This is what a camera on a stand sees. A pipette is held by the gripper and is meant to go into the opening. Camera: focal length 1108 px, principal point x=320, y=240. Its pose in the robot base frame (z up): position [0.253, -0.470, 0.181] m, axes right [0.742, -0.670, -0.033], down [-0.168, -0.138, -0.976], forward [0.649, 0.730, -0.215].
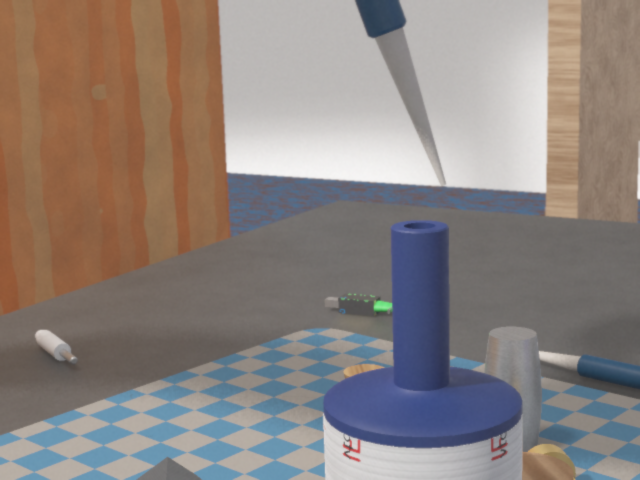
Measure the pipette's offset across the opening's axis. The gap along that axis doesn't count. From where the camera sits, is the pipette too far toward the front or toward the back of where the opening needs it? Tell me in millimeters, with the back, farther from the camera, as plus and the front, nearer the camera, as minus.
+2.6 mm

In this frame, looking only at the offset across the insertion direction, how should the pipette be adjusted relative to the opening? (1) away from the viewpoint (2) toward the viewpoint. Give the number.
2

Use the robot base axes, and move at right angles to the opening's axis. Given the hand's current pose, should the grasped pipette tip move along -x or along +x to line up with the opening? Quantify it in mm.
6.2 mm -x

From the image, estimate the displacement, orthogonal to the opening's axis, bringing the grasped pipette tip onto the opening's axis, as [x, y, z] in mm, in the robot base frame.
[-6.2, 3.0, 0.0]

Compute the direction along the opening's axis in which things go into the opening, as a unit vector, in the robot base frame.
[0.00, 0.00, -1.00]

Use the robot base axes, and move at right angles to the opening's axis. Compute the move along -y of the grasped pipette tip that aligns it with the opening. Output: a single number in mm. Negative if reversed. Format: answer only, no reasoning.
-3.0

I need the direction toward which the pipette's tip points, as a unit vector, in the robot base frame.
[0.22, -0.24, -0.95]

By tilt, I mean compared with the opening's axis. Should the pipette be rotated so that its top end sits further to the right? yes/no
yes

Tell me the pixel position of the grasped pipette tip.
x=443, y=185

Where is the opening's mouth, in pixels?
x=419, y=225

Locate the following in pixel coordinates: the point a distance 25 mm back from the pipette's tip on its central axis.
x=411, y=94

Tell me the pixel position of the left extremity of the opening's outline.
x=403, y=225

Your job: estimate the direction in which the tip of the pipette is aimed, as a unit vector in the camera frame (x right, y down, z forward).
[0.35, 0.92, 0.17]

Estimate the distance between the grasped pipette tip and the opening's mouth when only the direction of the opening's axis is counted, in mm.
10.2

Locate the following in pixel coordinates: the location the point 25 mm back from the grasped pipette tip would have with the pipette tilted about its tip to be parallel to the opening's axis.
x=442, y=88

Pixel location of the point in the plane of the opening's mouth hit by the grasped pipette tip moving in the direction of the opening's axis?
x=444, y=223
